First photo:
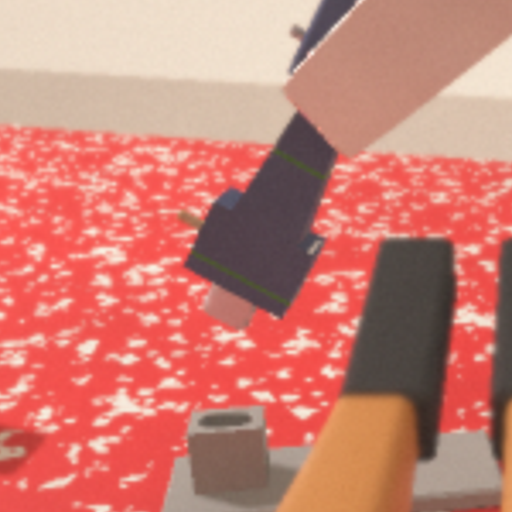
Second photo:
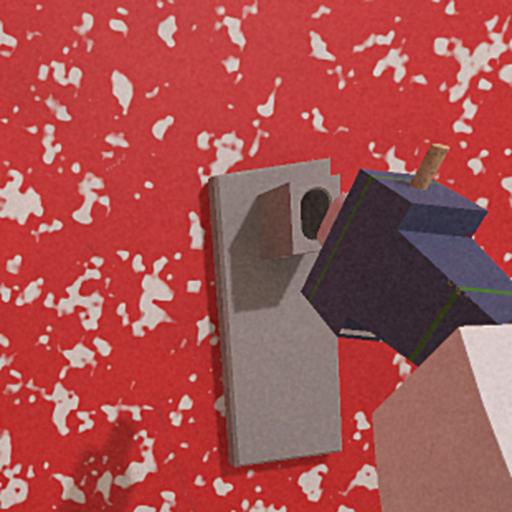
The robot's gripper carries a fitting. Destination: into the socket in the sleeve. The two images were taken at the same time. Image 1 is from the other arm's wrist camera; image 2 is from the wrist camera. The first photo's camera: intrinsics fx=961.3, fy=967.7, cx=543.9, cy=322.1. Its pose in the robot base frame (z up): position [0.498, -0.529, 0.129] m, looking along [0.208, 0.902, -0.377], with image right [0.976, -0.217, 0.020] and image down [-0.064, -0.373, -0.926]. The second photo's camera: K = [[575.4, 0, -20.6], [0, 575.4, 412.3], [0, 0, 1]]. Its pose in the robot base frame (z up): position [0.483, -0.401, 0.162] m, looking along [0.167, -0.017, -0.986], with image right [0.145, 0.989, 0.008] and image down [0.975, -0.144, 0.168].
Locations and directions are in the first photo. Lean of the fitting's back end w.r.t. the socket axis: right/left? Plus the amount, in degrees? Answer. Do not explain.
Right, 27°
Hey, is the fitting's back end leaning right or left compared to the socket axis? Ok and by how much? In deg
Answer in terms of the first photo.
Right, 27°
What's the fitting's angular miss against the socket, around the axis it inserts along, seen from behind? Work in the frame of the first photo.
14 degrees clockwise
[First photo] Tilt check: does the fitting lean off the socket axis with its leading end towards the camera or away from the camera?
Away
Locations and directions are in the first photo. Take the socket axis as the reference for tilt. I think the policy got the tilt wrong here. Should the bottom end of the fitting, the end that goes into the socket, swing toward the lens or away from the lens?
toward
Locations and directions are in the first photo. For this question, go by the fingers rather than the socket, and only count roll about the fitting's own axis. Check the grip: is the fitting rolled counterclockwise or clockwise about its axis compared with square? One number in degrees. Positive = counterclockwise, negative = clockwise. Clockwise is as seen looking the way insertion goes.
-8
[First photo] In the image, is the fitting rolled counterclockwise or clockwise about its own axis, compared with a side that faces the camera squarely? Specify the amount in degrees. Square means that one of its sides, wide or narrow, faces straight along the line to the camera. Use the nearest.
Hard to tell from this view: probably between 19° clockwise and 13° counterclockwise. I'd look again from closer, or from another side.
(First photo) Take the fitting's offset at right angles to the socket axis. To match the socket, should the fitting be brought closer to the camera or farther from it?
Farther
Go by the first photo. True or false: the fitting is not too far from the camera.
True
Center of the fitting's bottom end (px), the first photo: [224, 316]
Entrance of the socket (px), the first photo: [226, 419]
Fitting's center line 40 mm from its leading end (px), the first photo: [306, 153]
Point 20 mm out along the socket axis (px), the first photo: [217, 340]
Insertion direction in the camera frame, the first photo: [-0.02, 0.93, 0.38]
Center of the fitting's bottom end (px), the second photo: [338, 219]
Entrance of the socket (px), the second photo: [316, 214]
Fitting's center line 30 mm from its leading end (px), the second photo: [428, 297]
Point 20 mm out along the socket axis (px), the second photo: [374, 197]
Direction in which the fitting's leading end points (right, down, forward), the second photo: [0.06, -0.63, 0.78]
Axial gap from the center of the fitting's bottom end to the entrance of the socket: 31.1 mm
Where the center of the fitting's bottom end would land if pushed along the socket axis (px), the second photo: [256, 241]
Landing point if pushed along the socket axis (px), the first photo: [239, 448]
